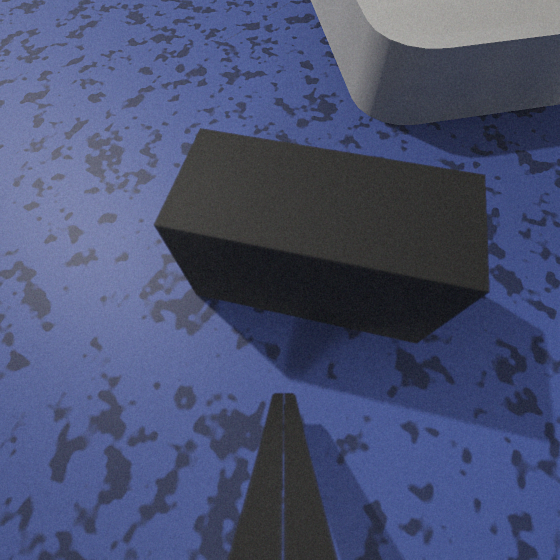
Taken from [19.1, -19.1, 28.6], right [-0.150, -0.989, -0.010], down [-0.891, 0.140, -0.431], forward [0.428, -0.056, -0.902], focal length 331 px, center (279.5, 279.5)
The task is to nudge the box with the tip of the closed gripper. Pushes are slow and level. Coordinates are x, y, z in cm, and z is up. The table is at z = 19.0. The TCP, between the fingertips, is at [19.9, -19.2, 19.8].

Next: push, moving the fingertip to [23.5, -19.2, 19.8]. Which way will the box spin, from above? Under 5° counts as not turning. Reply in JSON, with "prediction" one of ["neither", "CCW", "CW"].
{"prediction": "CW"}

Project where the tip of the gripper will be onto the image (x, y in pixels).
[264, 274]

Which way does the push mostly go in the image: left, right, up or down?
up
